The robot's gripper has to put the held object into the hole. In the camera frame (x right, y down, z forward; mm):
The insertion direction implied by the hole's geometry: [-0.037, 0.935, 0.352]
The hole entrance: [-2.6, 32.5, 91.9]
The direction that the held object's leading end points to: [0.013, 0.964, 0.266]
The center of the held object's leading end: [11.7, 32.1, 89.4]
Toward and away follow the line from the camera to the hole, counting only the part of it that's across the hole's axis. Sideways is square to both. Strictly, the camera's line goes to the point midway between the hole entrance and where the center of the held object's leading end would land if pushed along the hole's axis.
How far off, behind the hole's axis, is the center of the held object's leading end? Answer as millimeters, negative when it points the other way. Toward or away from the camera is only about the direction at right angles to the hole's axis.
-1

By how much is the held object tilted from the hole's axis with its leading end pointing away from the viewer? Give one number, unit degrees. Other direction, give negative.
-4.9

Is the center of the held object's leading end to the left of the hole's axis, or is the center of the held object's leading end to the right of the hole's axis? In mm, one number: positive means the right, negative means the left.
14

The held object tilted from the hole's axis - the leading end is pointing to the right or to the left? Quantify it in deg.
3.3° right
